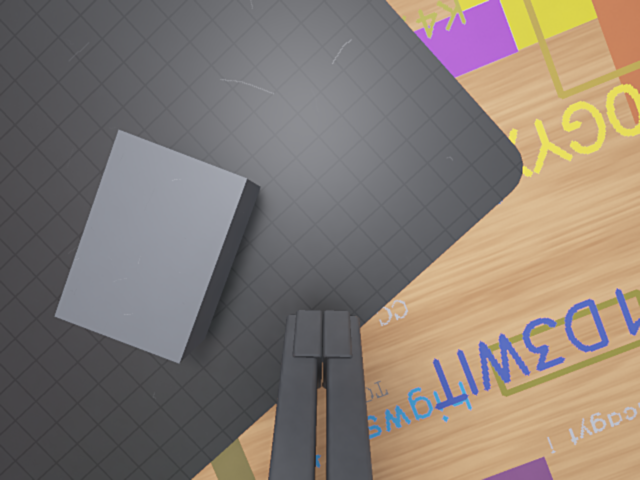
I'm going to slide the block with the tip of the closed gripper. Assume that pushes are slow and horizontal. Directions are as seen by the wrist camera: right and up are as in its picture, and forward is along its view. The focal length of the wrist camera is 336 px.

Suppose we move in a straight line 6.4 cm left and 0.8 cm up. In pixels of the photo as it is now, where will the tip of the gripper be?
(157, 308)

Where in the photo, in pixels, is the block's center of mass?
(166, 246)

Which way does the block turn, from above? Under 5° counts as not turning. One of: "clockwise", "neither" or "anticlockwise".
clockwise

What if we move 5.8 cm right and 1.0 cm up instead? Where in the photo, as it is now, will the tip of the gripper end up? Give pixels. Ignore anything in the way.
(474, 303)

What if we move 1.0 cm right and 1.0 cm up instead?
(348, 303)
